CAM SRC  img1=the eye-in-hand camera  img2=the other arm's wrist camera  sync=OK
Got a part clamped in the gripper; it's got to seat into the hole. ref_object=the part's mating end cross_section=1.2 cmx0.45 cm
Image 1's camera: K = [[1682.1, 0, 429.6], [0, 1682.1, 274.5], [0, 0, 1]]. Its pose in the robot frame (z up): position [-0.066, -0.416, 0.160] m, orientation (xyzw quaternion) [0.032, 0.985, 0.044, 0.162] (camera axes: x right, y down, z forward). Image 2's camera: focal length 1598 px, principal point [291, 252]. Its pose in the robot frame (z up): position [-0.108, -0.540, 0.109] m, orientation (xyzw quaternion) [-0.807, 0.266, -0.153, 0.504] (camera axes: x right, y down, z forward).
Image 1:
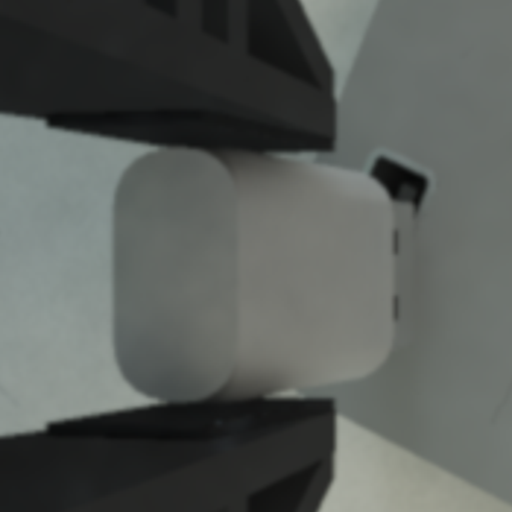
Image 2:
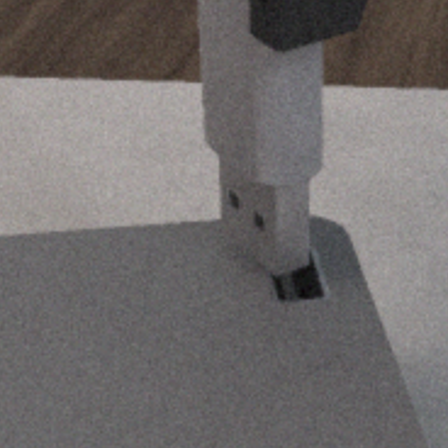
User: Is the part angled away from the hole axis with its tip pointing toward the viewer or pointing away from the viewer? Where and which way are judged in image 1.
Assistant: Away
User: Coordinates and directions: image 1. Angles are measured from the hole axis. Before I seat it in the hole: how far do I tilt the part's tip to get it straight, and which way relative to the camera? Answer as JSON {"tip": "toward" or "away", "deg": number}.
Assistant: {"tip": "toward", "deg": 4}
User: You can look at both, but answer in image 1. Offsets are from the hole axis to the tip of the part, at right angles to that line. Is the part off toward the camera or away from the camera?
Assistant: toward the camera
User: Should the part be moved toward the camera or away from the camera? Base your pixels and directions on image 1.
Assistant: away from the camera
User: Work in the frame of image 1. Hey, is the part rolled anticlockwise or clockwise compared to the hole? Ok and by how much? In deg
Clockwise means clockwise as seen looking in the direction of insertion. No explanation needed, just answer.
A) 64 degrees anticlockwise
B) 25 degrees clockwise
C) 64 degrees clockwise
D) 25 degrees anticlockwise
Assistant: D
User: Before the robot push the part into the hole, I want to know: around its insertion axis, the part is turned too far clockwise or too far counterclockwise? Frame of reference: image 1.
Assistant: Too far counterclockwise
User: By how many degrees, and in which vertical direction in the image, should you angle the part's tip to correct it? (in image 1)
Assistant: 5° up
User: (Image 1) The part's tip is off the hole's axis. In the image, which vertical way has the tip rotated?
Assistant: Down
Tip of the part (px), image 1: [388, 275]
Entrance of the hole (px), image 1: [376, 234]
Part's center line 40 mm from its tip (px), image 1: [195, 275]
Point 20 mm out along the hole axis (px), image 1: [282, 254]
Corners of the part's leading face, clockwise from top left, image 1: [362, 203], [414, 202], [414, 347], [362, 346]
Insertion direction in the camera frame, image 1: [0.32, -0.10, 0.94]
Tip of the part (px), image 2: [264, 248]
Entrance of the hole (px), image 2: [294, 274]
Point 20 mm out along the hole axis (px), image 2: [290, 108]
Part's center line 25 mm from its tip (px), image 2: [259, 47]
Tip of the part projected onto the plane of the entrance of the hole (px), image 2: [265, 267]
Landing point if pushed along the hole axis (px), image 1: [398, 272]
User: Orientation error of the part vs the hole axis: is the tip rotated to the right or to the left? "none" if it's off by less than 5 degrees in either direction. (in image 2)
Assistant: none
